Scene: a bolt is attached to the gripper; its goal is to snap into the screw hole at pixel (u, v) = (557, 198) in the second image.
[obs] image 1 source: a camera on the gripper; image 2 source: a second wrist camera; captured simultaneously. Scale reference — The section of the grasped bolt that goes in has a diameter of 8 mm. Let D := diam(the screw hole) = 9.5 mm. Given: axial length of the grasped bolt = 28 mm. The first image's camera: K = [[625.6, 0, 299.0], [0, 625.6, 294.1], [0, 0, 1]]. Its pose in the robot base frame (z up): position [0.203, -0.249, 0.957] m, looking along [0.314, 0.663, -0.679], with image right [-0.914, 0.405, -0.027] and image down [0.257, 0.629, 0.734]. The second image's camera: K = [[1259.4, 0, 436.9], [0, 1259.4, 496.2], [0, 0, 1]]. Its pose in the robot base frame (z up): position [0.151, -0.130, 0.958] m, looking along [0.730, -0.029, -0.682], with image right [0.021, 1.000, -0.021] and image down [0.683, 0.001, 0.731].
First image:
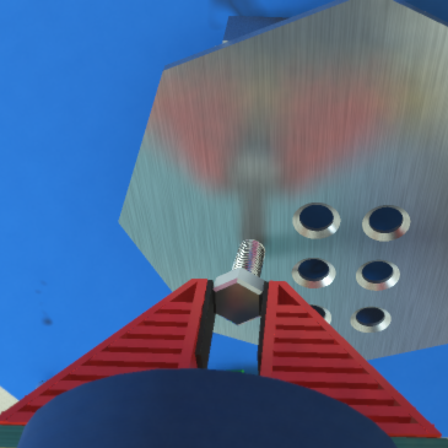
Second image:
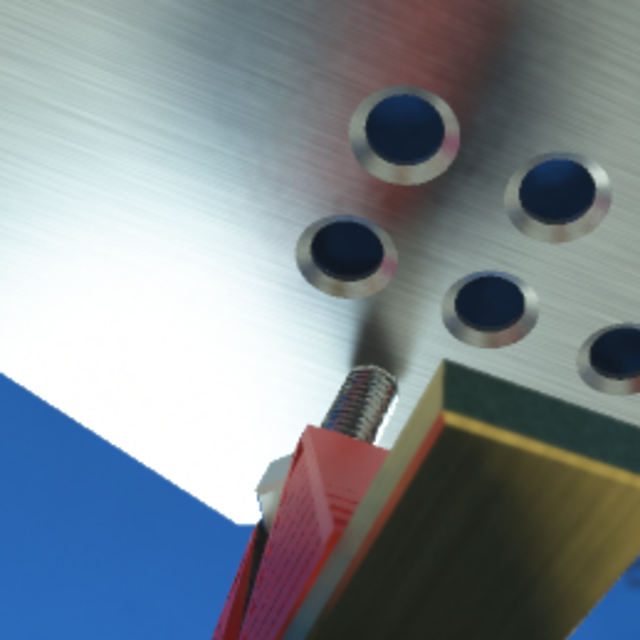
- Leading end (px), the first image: (252, 251)
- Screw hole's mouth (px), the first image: (377, 275)
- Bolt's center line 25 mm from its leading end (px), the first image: (239, 297)
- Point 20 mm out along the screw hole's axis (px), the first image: (381, 327)
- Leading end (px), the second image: (373, 385)
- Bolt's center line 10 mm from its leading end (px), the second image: (350, 430)
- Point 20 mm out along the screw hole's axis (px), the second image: (565, 300)
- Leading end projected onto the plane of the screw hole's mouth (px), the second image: (374, 380)
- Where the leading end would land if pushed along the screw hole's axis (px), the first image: (252, 248)

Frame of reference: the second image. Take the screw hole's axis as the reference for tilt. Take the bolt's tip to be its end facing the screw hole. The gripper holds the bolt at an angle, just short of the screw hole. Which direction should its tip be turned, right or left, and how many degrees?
Left, 14.8 degrees

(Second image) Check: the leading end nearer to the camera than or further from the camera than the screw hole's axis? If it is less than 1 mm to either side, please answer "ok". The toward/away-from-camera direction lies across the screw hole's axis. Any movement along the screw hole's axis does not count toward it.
Further

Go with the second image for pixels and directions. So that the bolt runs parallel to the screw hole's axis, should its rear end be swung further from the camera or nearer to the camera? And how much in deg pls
Further, 3.8°

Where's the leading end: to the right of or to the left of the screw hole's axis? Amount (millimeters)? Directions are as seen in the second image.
Left, 24 mm

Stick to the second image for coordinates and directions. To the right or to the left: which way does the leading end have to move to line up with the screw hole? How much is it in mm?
Right, 24 mm

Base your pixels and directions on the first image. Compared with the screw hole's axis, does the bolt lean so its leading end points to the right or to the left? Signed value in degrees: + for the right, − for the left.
2.2

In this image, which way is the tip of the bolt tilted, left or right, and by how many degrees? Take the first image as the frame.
Right, 2.2 degrees
